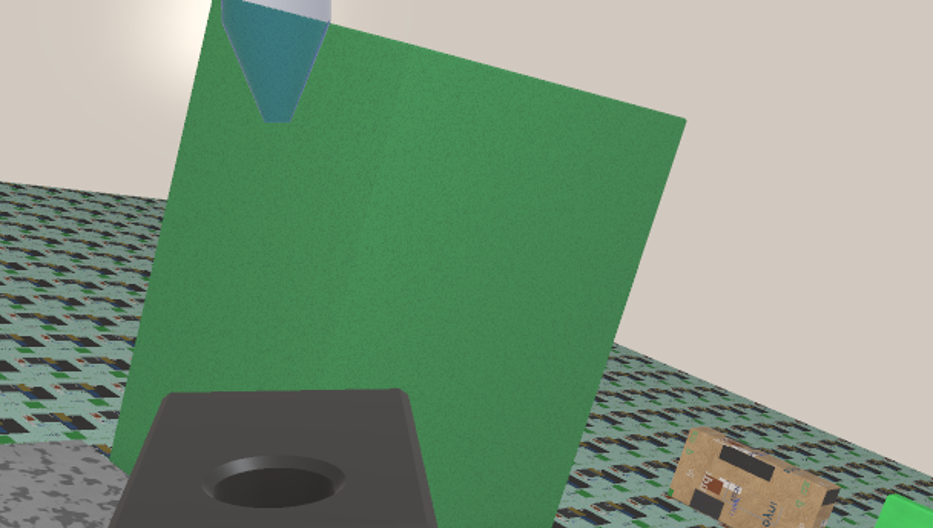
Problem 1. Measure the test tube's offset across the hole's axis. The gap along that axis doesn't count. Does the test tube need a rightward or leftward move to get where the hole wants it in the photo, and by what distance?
Leftward, 1.1 mm
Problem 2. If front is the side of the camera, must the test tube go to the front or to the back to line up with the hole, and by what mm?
To the front, 15.9 mm.
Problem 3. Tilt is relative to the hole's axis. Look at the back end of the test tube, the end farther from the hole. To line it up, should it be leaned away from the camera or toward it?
Toward it
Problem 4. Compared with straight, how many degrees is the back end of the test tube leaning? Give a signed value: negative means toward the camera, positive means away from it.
+2.1°
